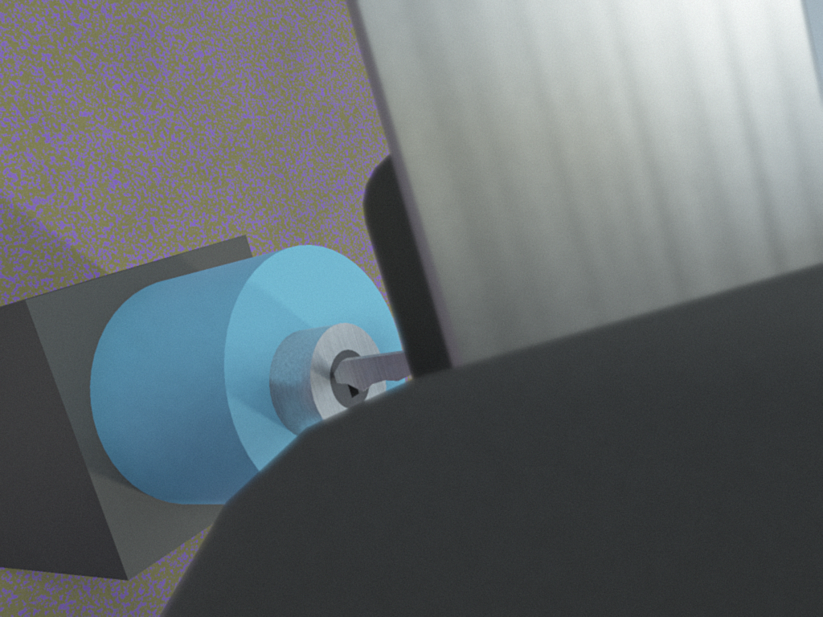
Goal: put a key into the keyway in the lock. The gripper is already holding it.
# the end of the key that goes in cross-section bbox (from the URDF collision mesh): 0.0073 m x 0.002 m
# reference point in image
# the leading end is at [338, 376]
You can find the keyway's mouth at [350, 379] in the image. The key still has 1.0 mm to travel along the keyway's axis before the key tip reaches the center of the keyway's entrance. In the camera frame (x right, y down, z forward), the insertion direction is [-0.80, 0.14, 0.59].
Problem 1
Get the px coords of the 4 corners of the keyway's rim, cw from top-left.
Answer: [341, 364], [348, 360], [359, 393], [351, 398]

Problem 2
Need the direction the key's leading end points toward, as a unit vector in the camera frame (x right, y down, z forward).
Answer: [-0.80, 0.14, 0.59]

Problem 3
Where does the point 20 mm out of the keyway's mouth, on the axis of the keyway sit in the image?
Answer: [422, 370]

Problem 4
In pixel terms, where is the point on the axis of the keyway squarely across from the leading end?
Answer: [353, 378]

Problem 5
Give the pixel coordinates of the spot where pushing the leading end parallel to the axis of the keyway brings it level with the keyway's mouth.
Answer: [334, 377]

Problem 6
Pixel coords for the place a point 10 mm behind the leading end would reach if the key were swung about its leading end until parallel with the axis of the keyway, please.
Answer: [373, 372]

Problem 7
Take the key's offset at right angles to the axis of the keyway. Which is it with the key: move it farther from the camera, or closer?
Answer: Move it farther from the camera, 4.9 mm.

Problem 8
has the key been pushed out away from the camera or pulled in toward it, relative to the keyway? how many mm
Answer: pulled in toward the camera, 4.9 mm

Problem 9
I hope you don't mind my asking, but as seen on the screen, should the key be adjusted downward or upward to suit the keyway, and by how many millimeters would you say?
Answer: Downward, 0.8 mm

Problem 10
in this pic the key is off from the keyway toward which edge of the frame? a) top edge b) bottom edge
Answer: a
